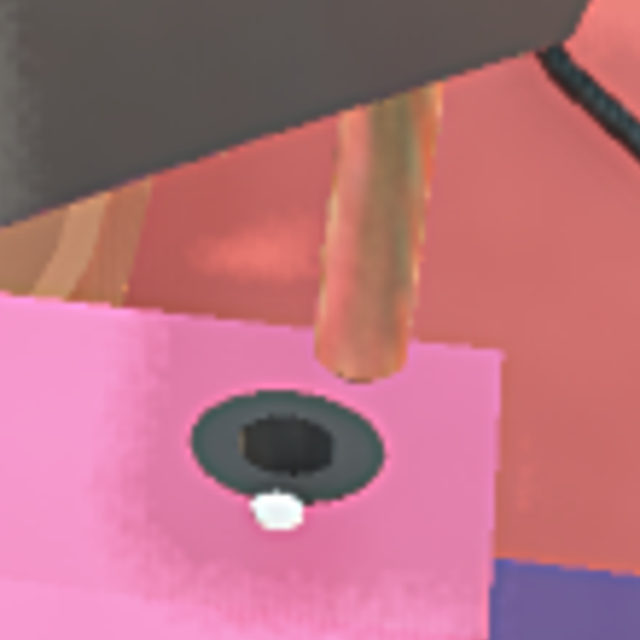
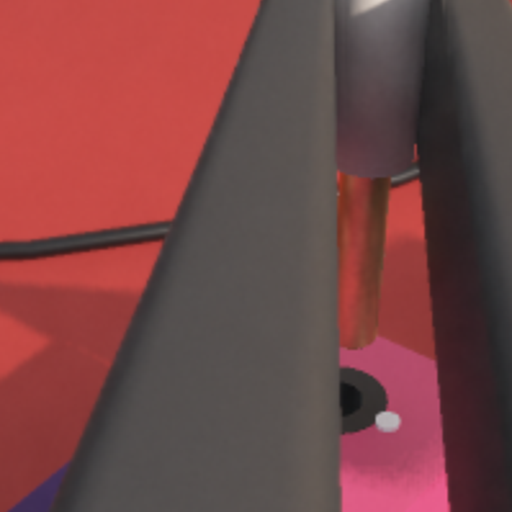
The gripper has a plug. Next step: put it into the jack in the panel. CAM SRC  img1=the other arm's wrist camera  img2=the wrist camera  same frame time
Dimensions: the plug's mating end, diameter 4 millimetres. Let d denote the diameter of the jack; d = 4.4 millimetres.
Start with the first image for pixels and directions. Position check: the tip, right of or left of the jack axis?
right
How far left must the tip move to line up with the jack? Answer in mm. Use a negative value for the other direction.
2.7
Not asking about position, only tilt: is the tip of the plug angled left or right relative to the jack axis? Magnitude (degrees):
1° left
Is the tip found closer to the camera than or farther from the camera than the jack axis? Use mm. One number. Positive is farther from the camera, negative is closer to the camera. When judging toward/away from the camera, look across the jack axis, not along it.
0.4
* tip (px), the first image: (358, 364)
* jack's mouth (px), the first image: (287, 446)
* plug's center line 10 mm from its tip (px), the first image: (383, 164)
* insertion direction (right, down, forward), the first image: [-0.03, 0.87, 0.49]
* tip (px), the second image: (351, 338)
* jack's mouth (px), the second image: (336, 399)
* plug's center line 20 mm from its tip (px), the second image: (369, 129)
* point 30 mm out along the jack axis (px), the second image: (347, 81)
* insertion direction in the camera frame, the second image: [-0.05, 0.86, 0.52]
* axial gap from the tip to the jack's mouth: 4.3 mm
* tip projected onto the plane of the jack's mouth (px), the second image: (350, 380)
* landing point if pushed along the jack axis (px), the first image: (350, 447)
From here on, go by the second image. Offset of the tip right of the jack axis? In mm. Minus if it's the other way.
1.1
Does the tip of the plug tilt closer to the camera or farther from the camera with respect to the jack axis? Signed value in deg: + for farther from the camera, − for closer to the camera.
0
